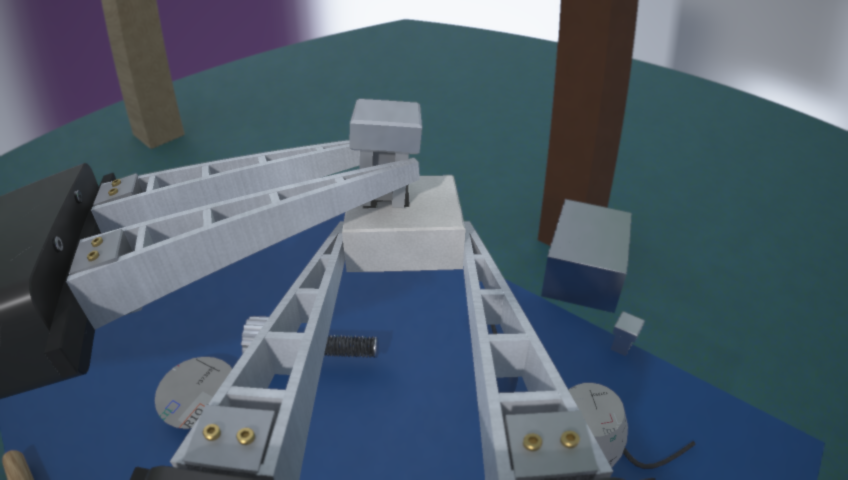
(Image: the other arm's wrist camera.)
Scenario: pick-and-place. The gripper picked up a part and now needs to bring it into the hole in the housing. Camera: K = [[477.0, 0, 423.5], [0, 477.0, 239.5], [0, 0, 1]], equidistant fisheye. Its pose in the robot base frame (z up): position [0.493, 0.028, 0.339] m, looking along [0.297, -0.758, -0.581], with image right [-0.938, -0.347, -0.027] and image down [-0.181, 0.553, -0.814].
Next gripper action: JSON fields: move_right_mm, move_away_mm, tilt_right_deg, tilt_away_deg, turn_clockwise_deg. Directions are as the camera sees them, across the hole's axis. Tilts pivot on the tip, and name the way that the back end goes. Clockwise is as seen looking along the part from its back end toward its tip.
{"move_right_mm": 1.8, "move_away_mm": 2.8, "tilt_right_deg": -5, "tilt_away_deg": 0, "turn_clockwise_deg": -1}
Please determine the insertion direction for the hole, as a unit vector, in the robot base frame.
[0.03, 0.01, -1.00]
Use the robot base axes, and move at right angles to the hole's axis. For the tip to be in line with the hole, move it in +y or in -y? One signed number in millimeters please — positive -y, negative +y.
+3
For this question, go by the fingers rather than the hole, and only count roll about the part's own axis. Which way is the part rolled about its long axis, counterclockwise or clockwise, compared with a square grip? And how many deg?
clockwise, 22°
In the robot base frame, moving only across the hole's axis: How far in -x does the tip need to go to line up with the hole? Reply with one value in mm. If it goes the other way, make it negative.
0
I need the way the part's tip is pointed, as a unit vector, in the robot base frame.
[0.11, 0.05, -0.99]
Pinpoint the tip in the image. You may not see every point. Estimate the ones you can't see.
(381, 196)
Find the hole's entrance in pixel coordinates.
(386, 195)
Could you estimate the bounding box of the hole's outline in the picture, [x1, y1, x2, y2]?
[363, 184, 409, 207]
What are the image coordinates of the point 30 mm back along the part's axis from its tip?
(386, 122)
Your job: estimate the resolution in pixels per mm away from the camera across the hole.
1.3
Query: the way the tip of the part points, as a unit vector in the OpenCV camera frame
[-0.10, 0.81, 0.57]
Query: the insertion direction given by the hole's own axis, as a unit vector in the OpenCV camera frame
[0.00, 0.82, 0.58]
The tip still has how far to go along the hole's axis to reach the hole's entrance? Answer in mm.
2 mm
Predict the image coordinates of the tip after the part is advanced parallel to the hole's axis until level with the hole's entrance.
(382, 199)
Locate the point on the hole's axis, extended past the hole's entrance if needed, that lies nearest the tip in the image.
(386, 192)
